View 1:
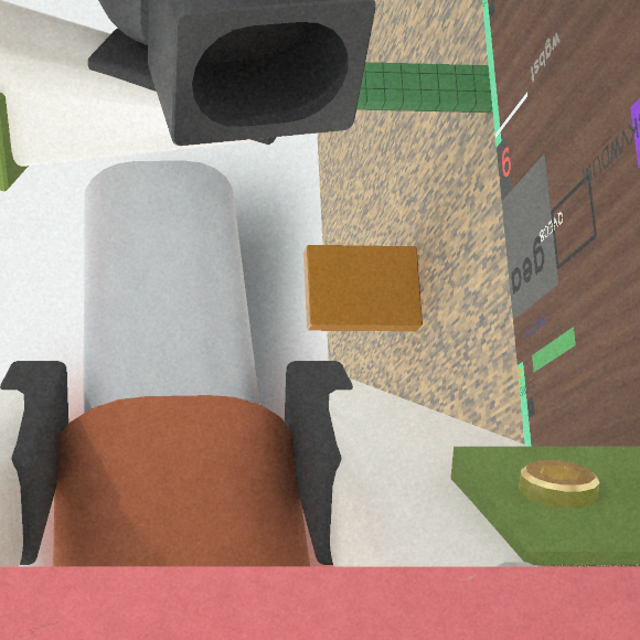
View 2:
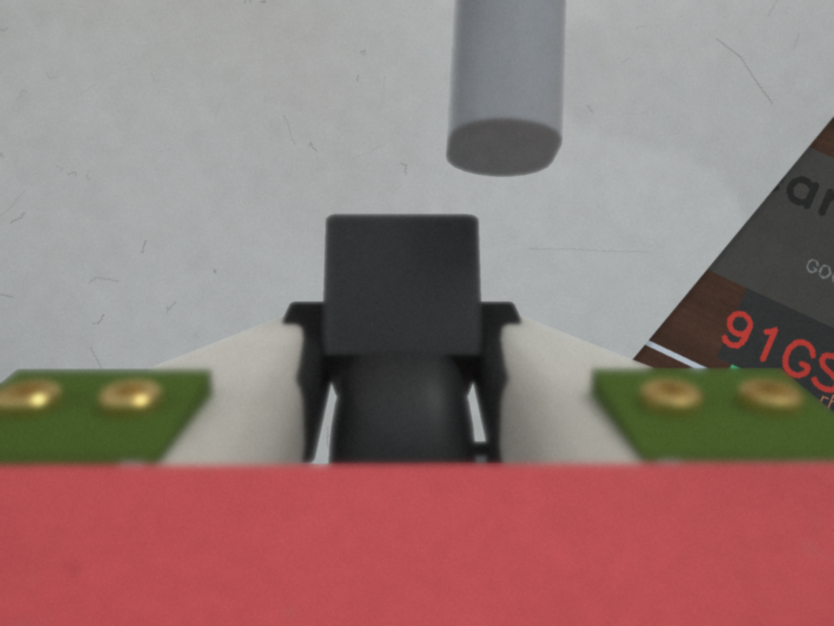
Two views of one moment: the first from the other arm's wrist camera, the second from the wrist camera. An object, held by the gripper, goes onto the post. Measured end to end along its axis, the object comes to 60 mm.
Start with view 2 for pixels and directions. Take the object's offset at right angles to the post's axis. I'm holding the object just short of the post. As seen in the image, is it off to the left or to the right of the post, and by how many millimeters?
To the left, 12.4 mm
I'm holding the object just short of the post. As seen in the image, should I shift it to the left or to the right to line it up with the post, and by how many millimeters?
To the right, 12.4 mm
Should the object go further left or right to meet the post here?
right
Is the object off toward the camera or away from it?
away
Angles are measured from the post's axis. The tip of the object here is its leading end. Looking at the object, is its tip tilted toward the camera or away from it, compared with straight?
away
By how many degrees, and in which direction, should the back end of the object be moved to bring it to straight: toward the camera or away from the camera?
8°, away from the camera
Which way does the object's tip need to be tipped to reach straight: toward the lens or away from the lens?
Toward the lens, by 8°.
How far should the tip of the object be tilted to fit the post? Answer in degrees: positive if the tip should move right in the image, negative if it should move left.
+4°
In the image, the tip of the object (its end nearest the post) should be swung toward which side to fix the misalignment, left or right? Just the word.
right
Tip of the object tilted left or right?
Left
